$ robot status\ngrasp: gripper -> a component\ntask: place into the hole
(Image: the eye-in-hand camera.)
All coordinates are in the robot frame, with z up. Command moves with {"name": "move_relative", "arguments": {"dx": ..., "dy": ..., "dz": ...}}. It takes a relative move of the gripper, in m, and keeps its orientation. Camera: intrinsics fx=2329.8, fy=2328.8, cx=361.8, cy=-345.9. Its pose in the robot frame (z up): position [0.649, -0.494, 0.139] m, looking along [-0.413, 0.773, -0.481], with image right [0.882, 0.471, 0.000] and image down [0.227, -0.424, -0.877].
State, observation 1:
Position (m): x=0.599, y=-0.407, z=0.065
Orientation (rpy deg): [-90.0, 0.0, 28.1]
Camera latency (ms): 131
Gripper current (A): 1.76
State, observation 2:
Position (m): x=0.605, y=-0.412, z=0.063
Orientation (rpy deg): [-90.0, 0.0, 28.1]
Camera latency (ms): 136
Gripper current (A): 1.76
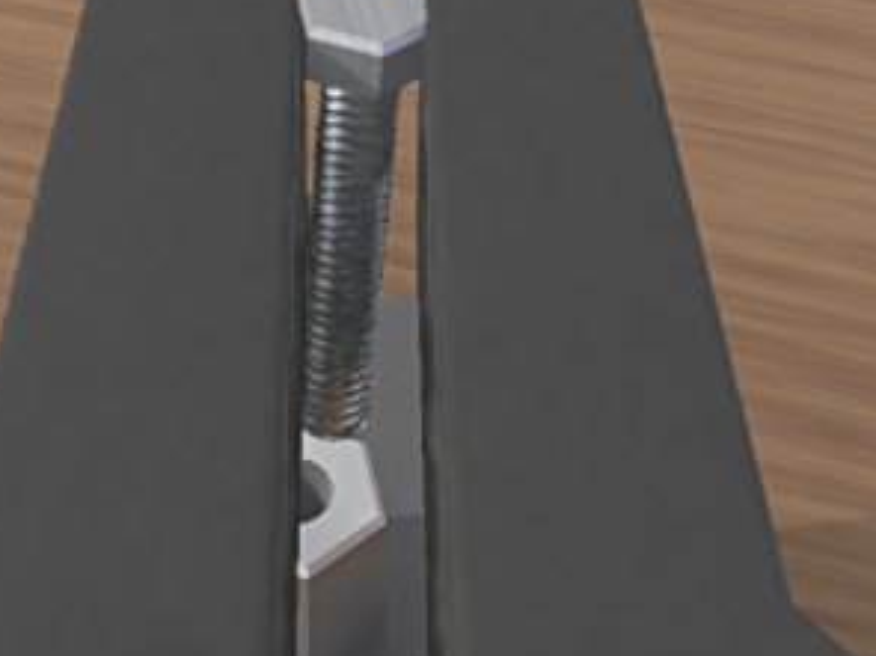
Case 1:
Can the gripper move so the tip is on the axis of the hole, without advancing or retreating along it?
{"name": "move_relative", "arguments": {"dx": -0.003, "dy": 0.001, "dz": 0.000}}

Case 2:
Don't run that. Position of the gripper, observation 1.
x=0.599, y=-0.407, z=0.065

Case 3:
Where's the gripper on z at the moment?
0.063
